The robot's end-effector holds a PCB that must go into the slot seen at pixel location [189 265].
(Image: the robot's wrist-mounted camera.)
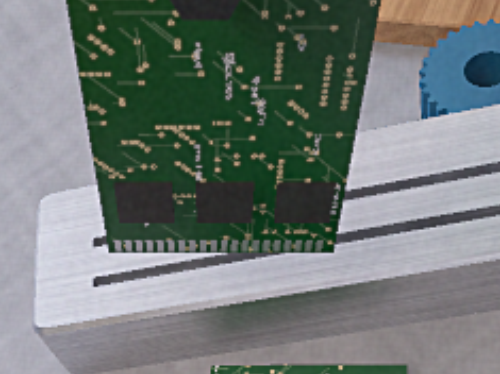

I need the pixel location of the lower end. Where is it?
(221, 249)
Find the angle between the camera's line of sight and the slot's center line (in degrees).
38
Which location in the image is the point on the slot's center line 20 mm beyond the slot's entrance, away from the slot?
(162, 206)
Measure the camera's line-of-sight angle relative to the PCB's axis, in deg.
38
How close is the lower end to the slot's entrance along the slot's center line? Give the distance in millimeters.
15.4 mm
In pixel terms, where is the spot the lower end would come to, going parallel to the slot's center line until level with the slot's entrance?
(238, 292)
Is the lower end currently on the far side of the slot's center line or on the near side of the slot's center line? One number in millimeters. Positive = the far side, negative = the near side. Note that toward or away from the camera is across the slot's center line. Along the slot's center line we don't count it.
-11.6
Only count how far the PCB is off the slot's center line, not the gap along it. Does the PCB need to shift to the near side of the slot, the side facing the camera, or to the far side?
far
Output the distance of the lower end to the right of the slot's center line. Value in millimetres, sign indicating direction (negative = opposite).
+7.0
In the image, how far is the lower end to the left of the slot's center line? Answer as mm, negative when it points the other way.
-7.0
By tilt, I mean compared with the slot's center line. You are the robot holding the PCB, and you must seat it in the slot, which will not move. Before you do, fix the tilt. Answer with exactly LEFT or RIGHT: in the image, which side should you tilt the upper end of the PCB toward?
LEFT
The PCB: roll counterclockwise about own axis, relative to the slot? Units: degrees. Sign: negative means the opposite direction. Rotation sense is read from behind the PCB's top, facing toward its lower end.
-2
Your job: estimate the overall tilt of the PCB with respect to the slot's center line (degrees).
14
